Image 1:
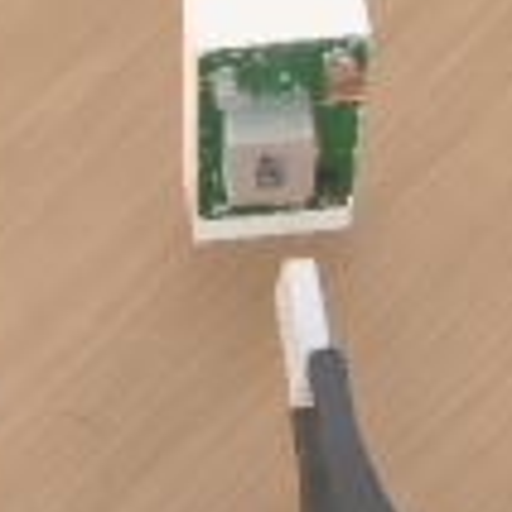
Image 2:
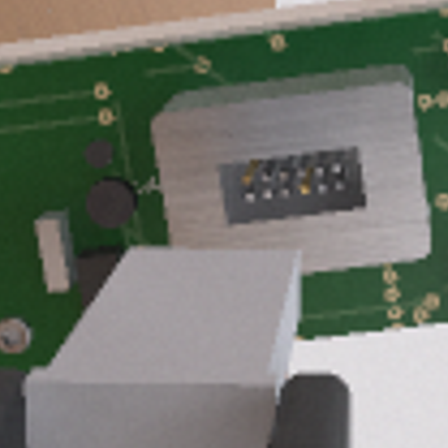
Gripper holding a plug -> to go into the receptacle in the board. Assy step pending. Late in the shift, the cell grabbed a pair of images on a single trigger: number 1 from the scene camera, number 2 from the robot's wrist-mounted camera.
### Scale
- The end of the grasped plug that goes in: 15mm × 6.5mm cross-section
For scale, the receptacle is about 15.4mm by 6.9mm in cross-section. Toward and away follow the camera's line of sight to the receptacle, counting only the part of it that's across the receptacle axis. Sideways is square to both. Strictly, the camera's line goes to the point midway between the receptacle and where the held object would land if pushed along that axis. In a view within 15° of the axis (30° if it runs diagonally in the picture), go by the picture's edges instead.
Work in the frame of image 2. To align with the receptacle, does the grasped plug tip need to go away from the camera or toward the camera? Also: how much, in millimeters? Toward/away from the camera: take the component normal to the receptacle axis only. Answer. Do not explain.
4.1 mm toward
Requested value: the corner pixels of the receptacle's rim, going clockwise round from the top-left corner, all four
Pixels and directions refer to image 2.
(217, 164), (358, 146), (367, 208), (227, 226)
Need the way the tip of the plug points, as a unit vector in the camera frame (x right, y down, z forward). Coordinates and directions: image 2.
[0.01, -0.17, 0.99]
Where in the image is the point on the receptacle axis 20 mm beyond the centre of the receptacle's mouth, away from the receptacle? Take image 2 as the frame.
(273, 242)
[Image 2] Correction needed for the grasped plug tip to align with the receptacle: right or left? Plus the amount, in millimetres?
3.7 mm right
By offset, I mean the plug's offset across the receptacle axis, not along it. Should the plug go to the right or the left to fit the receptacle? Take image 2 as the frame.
It should go to the right.
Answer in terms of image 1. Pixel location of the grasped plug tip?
(293, 274)
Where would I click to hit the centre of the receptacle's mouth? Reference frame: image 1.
(271, 172)
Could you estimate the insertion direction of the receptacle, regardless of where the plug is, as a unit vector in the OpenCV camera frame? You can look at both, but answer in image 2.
[0.01, -0.16, 0.99]
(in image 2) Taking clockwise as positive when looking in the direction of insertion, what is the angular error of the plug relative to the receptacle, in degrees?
8.1°
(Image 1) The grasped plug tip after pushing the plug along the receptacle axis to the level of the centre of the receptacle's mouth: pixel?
(278, 182)
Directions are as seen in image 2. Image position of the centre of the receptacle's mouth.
(292, 186)
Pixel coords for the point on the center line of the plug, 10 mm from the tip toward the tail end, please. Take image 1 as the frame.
(300, 314)
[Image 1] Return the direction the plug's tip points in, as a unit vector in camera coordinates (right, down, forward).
[-0.09, -0.80, 0.59]
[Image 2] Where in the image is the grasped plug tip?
(214, 282)
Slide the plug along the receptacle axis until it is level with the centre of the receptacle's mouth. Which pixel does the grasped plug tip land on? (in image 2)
(247, 208)
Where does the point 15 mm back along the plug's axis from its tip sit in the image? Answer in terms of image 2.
(186, 349)
